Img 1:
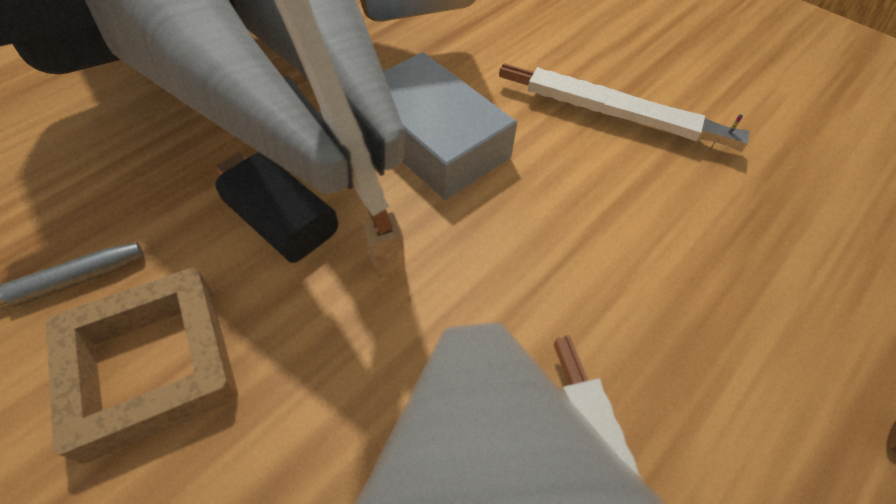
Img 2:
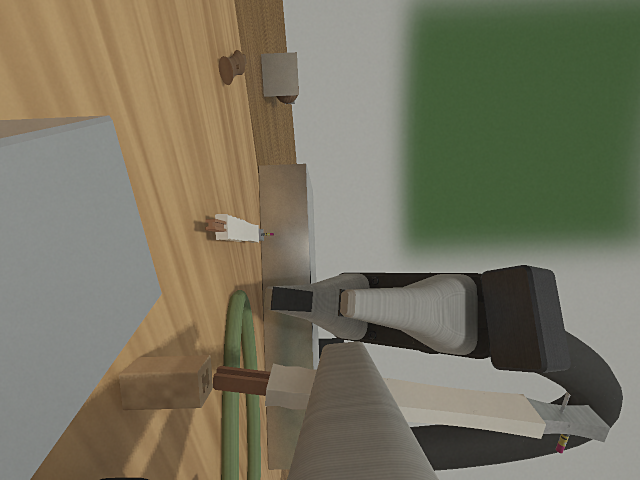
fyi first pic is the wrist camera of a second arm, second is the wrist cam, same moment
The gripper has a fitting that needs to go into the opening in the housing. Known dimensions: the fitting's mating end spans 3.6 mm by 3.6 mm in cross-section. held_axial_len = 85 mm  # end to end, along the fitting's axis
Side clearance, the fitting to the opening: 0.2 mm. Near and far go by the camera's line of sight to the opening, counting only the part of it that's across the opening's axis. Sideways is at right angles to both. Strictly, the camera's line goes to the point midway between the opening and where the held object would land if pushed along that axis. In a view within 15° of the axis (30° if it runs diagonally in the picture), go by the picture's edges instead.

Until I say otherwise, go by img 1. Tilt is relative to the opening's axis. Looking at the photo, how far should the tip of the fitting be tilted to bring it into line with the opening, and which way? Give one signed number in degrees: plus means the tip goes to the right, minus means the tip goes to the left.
-9°
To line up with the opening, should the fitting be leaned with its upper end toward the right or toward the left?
Its upper end should be leaned toward the right.
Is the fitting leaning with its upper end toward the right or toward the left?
Its upper end is leaning toward the left.
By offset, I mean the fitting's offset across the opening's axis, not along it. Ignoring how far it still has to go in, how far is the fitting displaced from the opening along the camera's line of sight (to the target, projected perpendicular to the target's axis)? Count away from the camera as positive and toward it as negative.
-1.1 mm
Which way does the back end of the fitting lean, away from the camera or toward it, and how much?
Toward the camera, 2 degrees.
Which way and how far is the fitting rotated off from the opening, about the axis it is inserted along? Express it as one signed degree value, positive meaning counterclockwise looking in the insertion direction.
+9°
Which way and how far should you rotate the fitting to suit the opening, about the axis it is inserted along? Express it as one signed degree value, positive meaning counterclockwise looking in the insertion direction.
-9°
